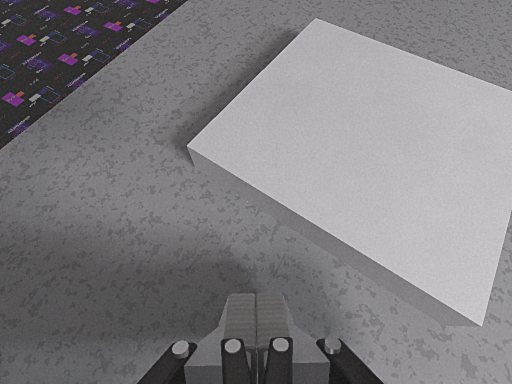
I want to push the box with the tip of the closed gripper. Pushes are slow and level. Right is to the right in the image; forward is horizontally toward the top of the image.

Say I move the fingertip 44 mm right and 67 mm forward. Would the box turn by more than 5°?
No.

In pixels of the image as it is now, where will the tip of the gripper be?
(340, 173)

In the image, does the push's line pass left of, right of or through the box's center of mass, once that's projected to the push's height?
Through it
